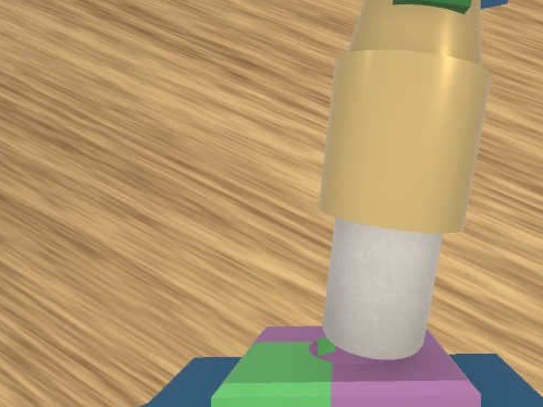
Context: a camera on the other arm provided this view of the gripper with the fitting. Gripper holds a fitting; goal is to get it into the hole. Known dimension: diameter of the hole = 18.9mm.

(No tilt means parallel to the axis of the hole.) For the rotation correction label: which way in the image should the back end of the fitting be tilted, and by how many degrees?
Left, 8°
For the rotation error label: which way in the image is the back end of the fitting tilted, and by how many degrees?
Right, 8°
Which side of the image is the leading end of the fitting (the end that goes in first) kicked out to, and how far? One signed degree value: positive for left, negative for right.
8°
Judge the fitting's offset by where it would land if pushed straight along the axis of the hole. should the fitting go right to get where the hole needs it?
no
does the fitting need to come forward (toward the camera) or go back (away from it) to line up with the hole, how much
back, 4.6 mm
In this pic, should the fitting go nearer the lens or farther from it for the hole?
Farther
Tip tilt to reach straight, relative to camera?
10° toward the camera.
